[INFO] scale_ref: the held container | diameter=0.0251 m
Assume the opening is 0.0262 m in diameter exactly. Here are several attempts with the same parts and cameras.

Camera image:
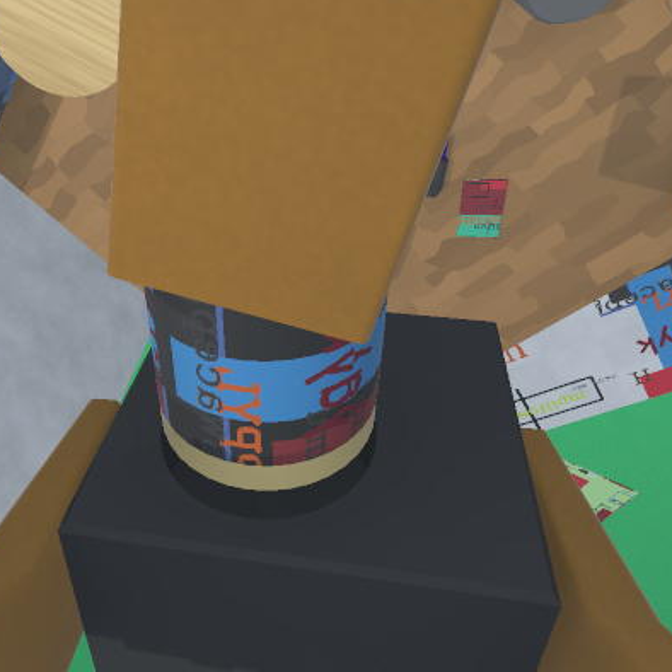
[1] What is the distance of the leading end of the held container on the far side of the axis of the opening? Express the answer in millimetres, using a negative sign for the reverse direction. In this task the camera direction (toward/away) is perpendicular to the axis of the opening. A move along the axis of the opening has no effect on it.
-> 0
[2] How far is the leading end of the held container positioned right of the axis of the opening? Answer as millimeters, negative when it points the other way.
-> 0
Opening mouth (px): (268, 424)

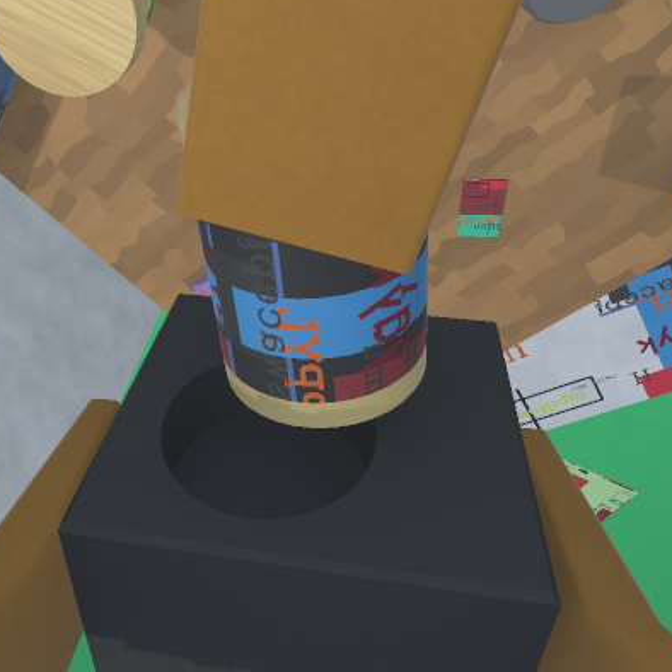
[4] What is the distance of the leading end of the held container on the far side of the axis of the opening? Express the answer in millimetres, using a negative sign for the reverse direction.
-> 7
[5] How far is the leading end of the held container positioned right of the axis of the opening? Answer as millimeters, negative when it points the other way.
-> 7
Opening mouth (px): (268, 424)

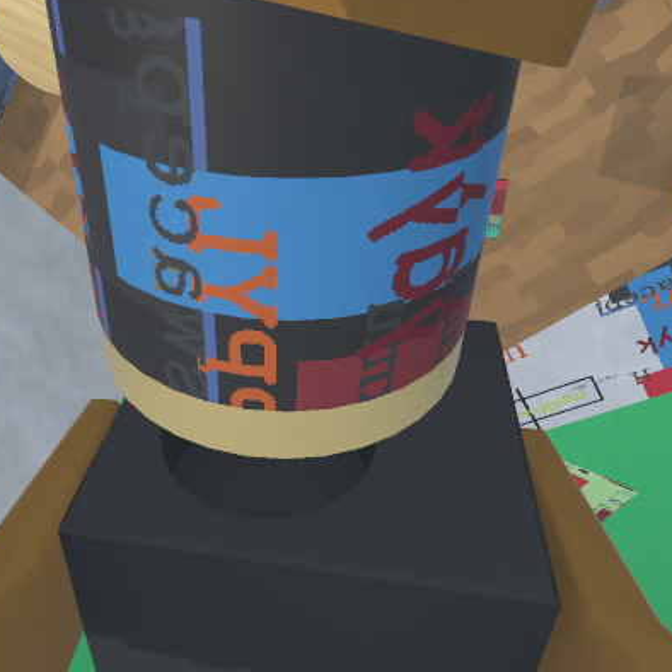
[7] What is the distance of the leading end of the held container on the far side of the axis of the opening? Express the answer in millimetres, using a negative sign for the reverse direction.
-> -18
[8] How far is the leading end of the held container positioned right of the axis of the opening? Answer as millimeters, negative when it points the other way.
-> 1
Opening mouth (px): (268, 424)

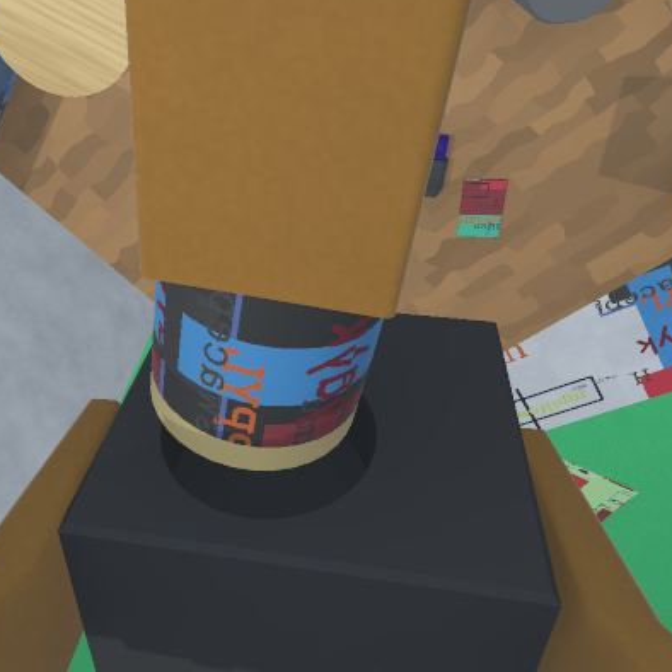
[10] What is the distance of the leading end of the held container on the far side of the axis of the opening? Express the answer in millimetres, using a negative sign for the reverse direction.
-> 3
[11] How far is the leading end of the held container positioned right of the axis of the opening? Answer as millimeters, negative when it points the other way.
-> -2
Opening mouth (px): (268, 424)

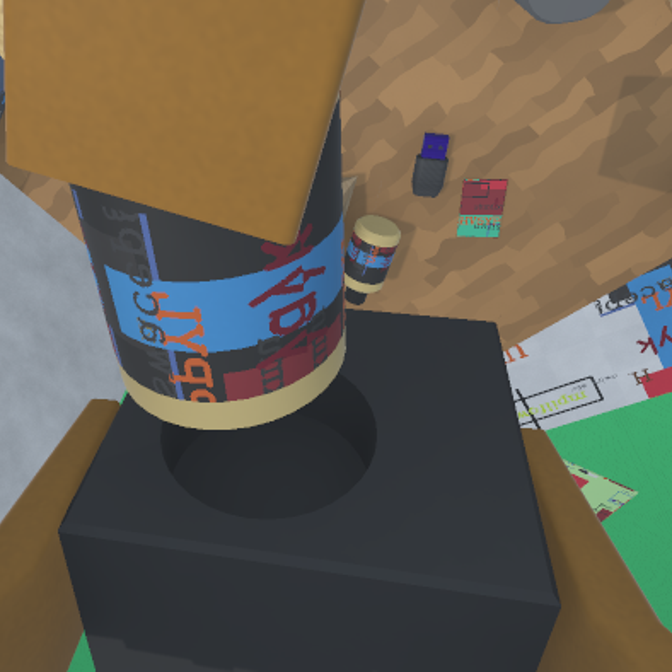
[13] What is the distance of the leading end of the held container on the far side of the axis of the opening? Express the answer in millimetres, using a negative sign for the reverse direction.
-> 0
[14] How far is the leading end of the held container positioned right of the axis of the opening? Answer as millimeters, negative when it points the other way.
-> -4
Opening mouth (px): (268, 424)

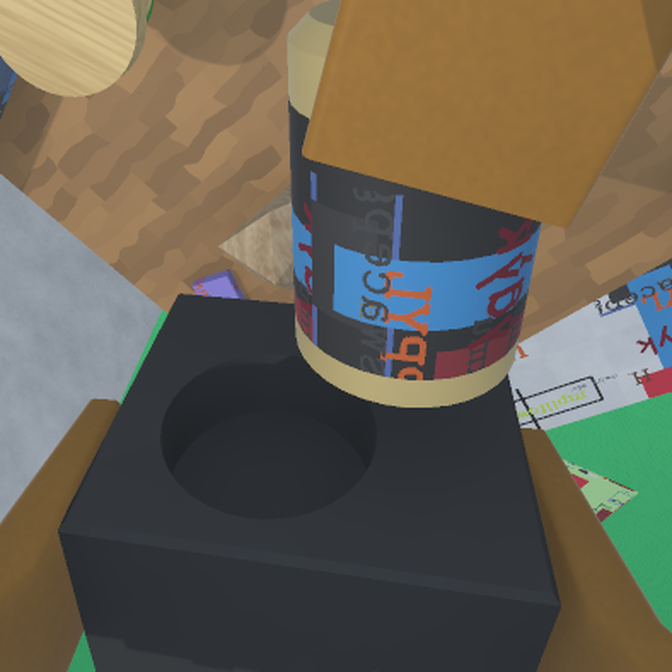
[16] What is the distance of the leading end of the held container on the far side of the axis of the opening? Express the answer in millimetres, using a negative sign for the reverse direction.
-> 5
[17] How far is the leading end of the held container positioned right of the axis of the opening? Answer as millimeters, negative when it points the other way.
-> 15
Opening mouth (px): (268, 424)

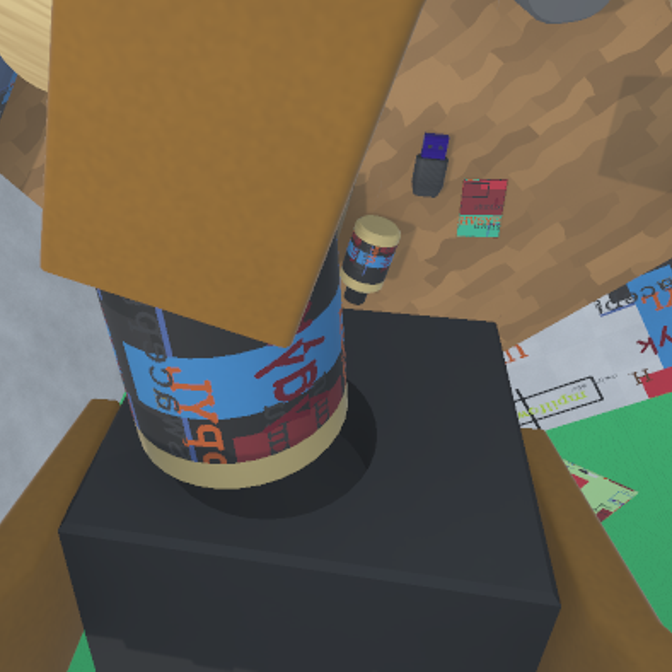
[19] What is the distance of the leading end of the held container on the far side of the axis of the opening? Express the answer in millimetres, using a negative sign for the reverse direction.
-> 1
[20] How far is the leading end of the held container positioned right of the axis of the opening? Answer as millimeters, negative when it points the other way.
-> -3
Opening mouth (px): (268, 424)

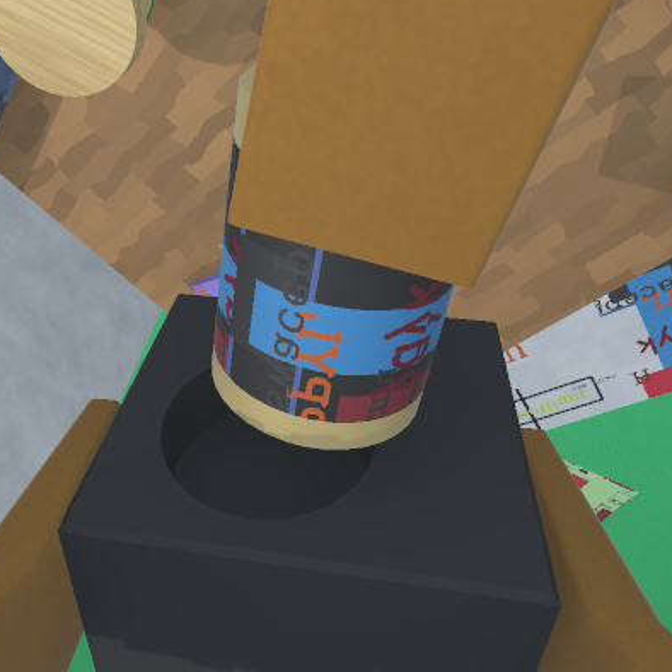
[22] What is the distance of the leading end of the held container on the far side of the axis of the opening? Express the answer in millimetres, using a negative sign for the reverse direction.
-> 3
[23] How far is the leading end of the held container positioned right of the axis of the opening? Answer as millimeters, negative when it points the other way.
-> 5
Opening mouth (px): (268, 424)
